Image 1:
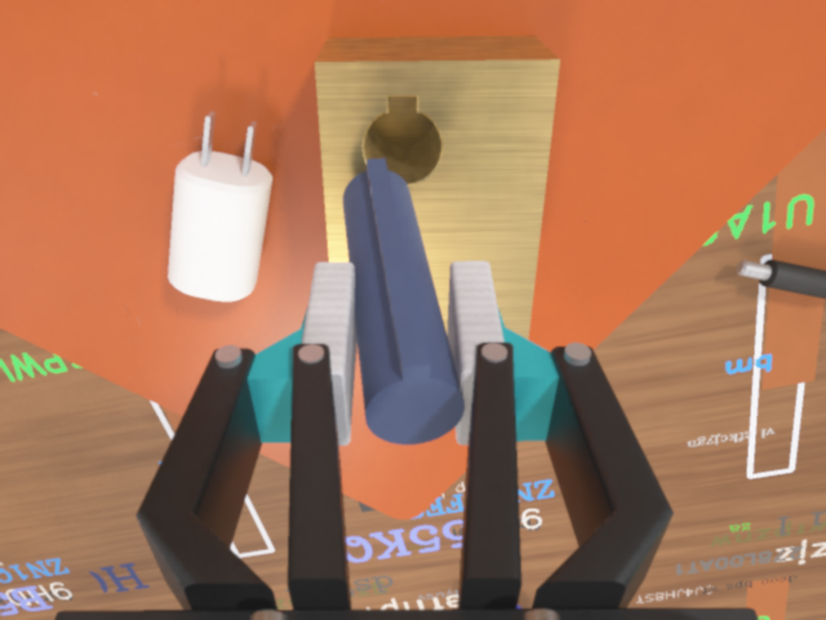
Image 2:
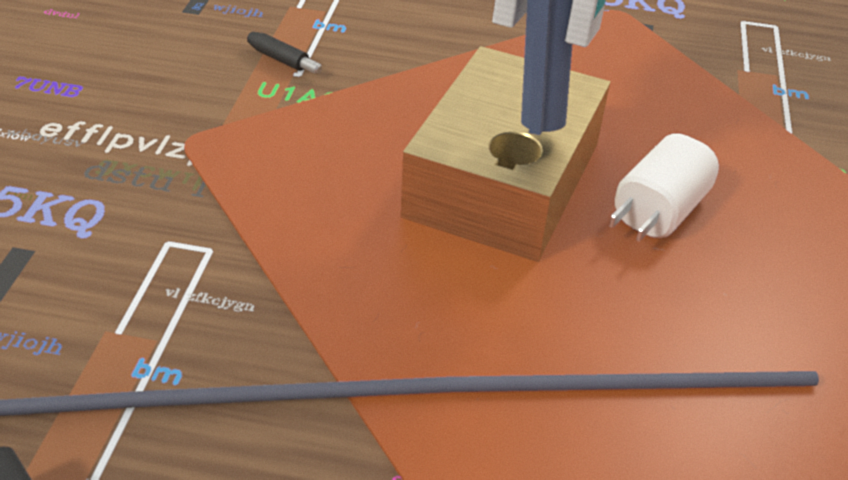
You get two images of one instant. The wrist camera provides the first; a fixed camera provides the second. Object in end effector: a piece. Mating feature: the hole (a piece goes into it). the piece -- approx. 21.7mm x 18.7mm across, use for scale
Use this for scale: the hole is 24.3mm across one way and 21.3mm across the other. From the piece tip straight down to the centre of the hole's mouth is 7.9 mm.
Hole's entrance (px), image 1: (402, 148)
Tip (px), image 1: (376, 199)
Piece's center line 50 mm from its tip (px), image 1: (398, 320)
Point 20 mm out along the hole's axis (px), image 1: (403, 173)
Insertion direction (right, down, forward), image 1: [0.00, -0.52, 0.85]
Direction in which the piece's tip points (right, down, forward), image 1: [-0.12, -0.64, 0.76]
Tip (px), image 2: (543, 121)
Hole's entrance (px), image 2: (515, 148)
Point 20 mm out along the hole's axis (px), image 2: (520, 108)
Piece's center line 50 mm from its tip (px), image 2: (551, 3)
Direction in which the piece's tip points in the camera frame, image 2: [0.00, 0.84, 0.54]
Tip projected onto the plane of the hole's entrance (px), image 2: (541, 137)
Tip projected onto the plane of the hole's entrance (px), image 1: (377, 189)
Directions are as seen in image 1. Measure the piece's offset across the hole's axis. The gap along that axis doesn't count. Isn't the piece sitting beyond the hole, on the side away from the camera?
Yes
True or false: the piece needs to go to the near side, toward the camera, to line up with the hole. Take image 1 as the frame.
True
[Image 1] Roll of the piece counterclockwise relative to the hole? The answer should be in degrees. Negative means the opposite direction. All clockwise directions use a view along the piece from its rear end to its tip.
0
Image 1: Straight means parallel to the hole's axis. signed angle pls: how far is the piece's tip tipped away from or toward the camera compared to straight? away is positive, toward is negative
-9°
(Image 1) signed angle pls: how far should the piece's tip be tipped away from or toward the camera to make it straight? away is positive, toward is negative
+9°
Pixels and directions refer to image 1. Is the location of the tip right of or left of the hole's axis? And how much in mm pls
Left, 7 mm
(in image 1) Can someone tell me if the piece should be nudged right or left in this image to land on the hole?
It should be nudged right.
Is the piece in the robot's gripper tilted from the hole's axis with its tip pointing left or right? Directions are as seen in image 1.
Left
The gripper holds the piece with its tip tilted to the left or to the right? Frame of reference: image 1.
The tip is tilted to the left.
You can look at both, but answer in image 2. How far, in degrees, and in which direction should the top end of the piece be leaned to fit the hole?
5° to the right
